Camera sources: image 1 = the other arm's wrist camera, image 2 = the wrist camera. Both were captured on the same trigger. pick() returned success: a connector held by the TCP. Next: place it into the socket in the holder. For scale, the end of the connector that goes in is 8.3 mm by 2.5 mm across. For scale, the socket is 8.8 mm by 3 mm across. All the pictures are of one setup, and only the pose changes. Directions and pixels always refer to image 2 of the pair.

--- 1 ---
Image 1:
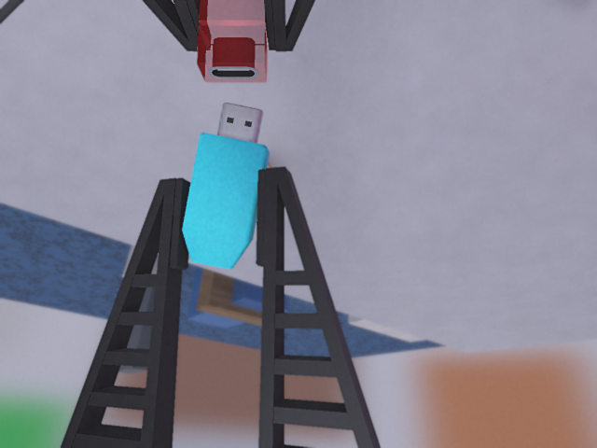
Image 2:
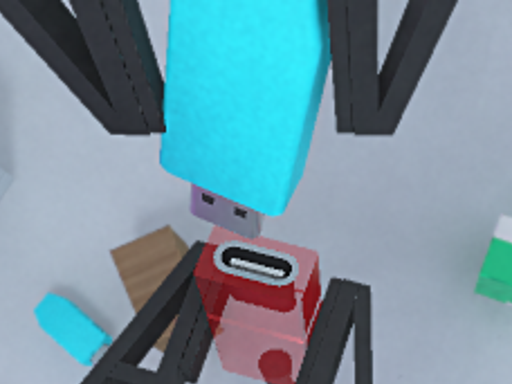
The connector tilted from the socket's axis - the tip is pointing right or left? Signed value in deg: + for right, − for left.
-16

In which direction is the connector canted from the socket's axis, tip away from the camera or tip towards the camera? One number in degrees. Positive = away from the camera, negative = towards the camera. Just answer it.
-5

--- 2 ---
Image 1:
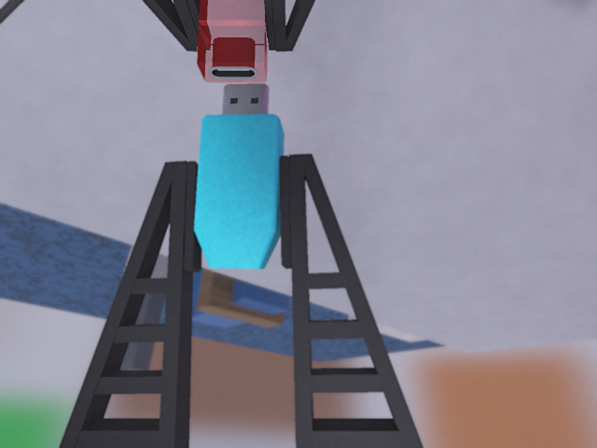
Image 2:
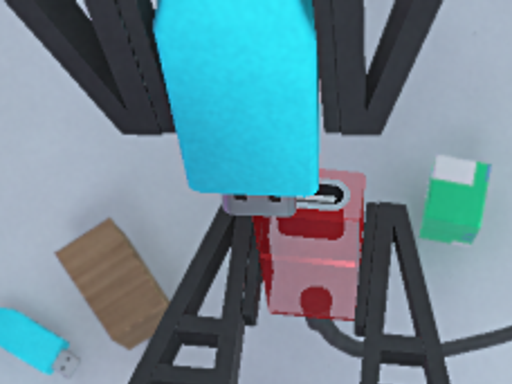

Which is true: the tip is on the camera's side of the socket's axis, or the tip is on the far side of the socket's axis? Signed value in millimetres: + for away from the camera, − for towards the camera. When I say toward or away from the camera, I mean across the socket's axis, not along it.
-7.9

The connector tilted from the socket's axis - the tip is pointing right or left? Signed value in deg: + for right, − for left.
-2

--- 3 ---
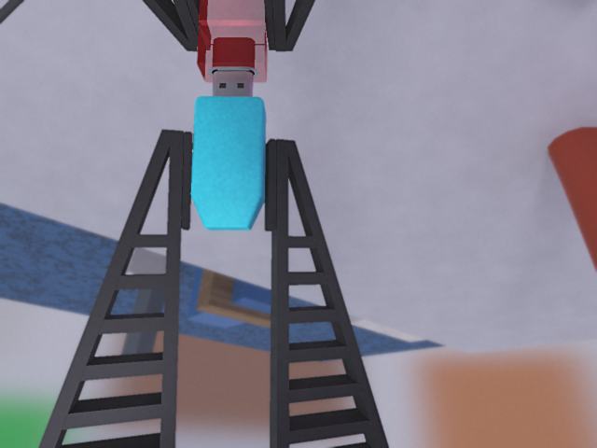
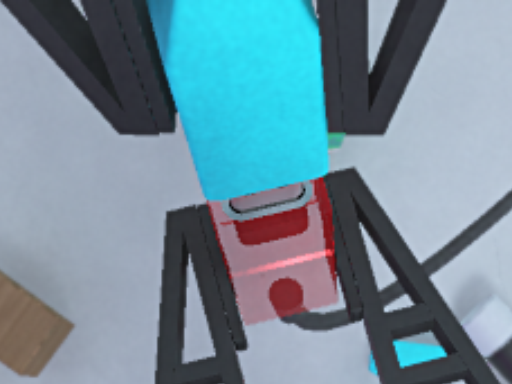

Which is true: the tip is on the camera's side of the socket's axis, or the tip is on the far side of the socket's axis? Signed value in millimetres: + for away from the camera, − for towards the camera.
0.0

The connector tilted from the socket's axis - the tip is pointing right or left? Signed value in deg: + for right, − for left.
0

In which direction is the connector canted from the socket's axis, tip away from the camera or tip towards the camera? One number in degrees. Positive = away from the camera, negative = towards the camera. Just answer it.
0

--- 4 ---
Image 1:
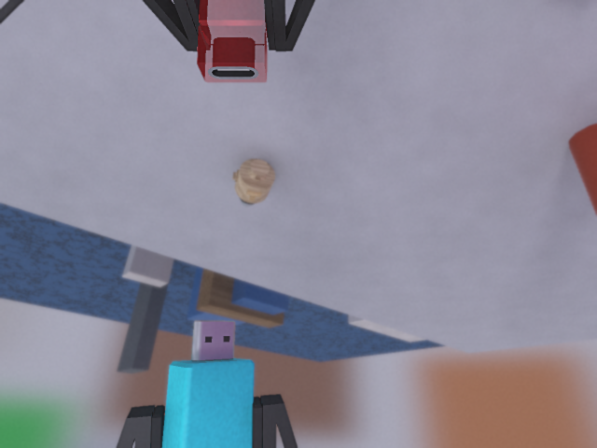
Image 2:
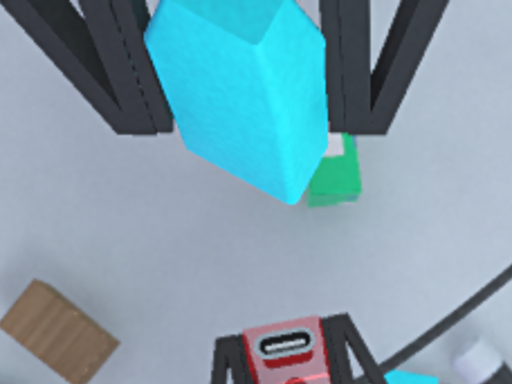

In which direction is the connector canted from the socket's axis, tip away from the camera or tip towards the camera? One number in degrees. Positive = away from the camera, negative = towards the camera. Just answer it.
8

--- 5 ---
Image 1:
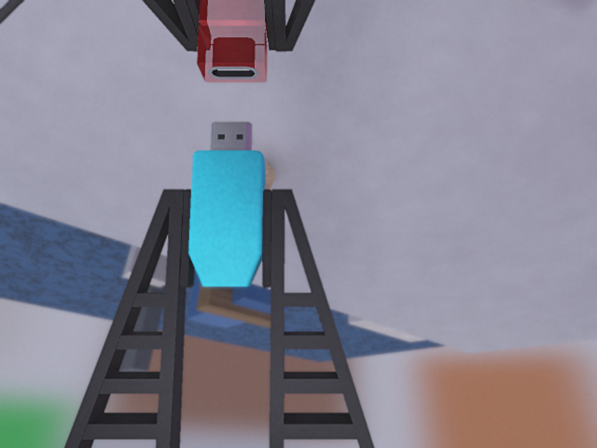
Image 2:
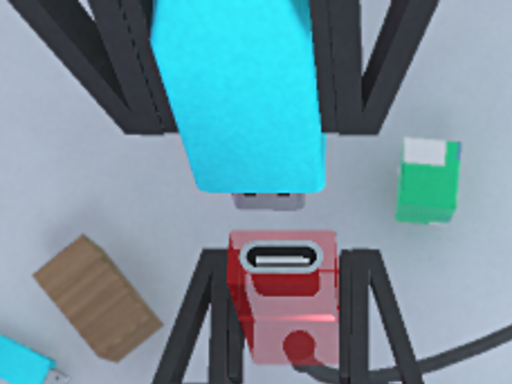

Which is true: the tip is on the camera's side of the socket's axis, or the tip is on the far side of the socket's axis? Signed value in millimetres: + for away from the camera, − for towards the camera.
0.0

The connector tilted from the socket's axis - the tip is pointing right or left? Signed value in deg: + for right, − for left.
0

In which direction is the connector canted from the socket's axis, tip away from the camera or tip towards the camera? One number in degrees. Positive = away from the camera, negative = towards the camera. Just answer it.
0

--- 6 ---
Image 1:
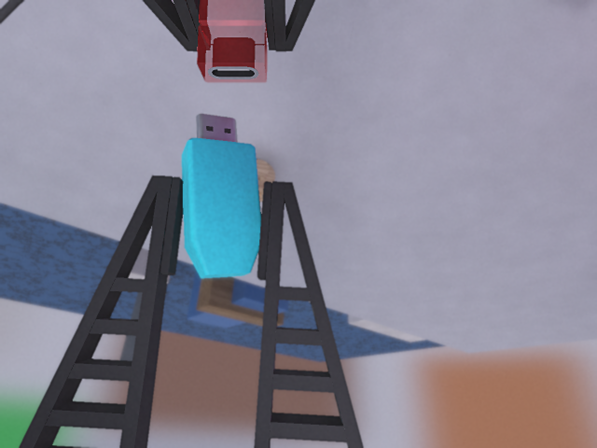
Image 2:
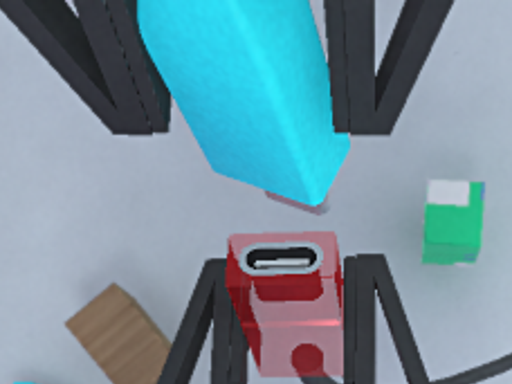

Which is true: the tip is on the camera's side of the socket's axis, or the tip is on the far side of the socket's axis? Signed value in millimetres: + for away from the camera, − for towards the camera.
0.2

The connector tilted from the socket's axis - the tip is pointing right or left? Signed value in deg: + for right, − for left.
7

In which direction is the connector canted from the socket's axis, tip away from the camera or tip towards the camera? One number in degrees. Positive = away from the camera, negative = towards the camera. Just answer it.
4
